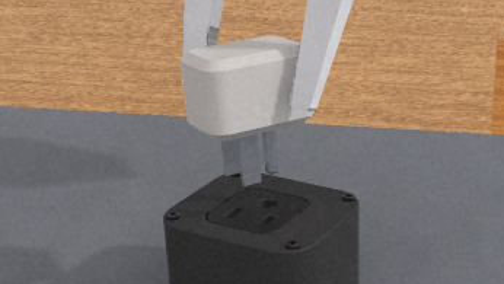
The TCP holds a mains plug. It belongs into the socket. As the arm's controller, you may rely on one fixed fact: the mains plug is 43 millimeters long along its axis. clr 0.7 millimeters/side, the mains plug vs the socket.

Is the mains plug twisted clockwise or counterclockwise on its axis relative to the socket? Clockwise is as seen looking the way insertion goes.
clockwise
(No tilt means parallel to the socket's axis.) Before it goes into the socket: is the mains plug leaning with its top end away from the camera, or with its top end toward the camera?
away
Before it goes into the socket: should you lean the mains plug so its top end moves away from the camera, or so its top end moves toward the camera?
toward
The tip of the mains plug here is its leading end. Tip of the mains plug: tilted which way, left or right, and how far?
3° to the right
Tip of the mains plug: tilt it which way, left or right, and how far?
3° to the left
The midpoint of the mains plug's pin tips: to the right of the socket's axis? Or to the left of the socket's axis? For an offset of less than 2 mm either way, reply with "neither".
neither
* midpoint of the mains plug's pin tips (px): [257, 175]
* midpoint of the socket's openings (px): [258, 209]
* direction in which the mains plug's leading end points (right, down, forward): [0.04, 0.93, 0.37]
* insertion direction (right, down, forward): [-0.02, 0.90, 0.44]
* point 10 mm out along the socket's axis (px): [257, 182]
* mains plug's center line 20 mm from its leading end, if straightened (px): [254, 118]
